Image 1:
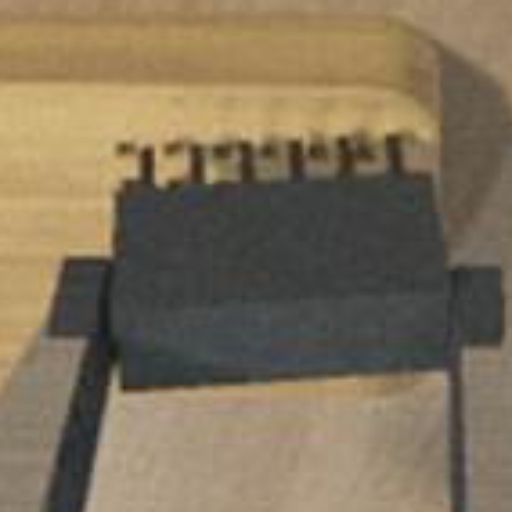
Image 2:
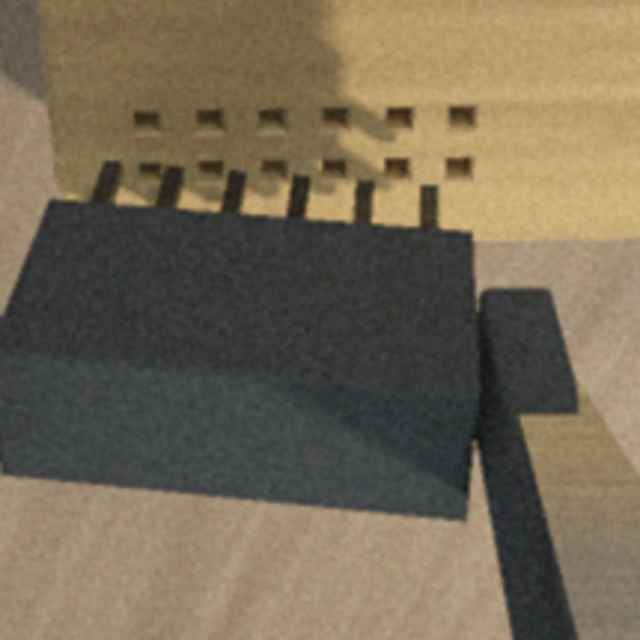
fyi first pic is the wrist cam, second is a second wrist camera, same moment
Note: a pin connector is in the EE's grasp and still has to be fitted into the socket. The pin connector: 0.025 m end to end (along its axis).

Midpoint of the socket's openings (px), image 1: (247, 170)
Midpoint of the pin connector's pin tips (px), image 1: (271, 163)
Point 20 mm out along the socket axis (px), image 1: (230, 303)
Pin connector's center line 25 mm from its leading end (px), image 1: (284, 343)
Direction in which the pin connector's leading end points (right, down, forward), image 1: [-0.11, -0.61, 0.78]
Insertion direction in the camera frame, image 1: [0.01, -0.58, 0.81]
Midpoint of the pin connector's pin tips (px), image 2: (269, 206)
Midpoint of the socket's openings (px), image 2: (303, 146)
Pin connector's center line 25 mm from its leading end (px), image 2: (229, 437)
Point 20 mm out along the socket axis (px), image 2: (315, 321)
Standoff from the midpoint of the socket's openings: 3 mm
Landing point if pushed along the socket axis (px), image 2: (268, 183)
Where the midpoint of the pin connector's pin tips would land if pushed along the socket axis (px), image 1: (273, 144)

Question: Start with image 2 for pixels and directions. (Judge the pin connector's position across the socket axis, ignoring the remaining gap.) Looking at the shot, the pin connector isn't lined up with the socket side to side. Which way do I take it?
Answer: Right

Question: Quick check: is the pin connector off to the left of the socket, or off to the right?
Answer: It's off to the left.

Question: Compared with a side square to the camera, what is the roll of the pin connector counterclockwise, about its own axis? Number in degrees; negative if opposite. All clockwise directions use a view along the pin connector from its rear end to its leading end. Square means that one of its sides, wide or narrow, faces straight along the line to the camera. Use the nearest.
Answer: 7

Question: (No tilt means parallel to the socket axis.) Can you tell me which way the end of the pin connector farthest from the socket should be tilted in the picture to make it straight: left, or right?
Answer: Right

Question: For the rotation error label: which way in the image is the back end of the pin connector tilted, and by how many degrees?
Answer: Left, 7°

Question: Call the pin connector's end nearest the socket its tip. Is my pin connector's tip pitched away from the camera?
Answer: Yes.

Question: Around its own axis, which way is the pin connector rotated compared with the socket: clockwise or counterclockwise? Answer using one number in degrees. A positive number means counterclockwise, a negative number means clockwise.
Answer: -1

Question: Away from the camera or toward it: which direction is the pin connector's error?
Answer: Away from the camera.

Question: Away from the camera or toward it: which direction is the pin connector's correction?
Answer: Toward the camera.
